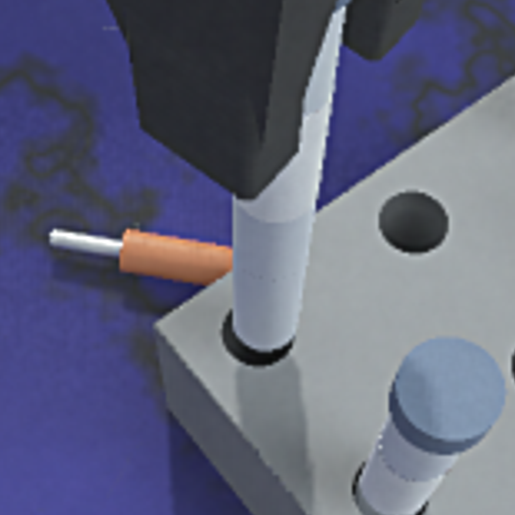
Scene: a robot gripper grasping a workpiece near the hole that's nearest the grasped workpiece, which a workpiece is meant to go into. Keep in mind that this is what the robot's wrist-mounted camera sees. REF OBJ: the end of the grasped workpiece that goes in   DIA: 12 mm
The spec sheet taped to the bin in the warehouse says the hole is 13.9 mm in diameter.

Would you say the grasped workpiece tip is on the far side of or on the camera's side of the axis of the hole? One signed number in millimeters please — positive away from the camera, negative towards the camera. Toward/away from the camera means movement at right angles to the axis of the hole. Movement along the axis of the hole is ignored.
-0.3
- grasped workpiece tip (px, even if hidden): (264, 322)
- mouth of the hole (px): (258, 332)
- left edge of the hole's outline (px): (221, 329)
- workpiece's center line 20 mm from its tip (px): (268, 272)
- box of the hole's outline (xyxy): [221, 298, 295, 366]
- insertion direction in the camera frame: [-0.02, 0.33, 0.94]
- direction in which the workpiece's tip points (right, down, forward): [-0.02, 0.33, 0.94]
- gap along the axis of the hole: 5.6 mm
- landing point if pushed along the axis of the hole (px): (264, 334)
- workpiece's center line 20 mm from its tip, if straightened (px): (268, 272)
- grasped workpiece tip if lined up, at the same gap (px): (259, 320)
